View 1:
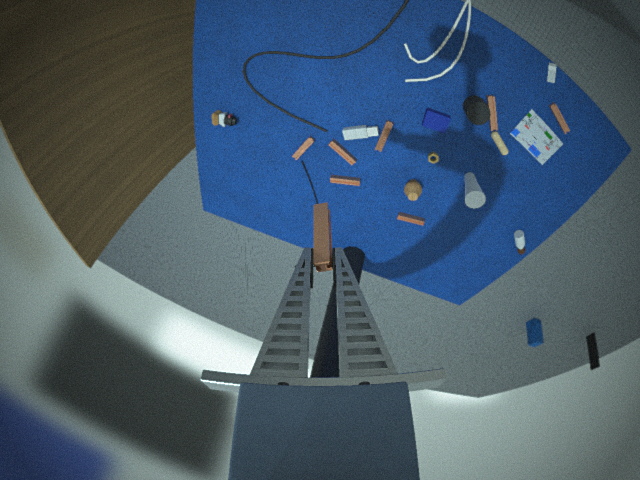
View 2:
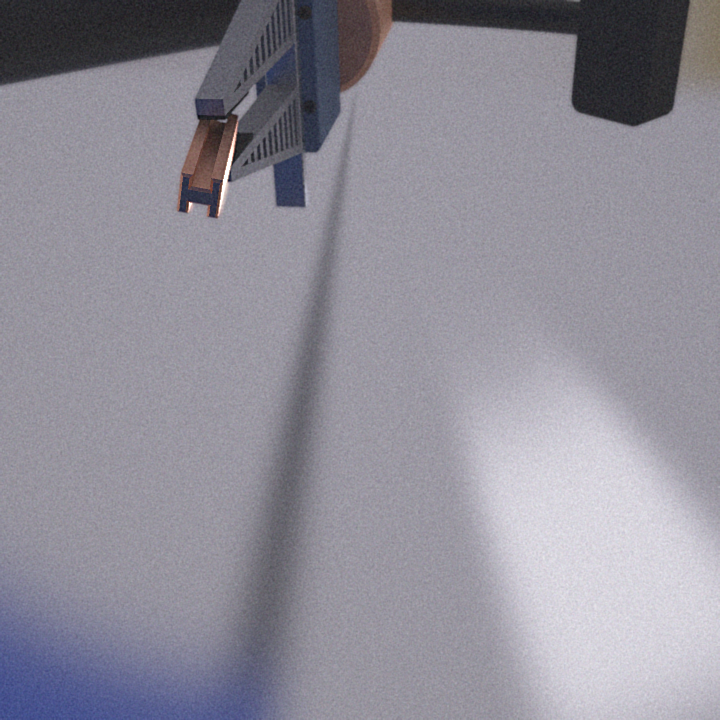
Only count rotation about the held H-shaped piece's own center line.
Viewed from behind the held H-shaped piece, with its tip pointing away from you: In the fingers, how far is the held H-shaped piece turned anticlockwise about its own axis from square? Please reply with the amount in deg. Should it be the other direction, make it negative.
13
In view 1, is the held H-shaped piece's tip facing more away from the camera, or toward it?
Away
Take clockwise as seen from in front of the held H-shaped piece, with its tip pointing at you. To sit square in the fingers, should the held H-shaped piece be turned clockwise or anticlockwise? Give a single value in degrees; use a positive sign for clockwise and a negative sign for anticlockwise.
-13
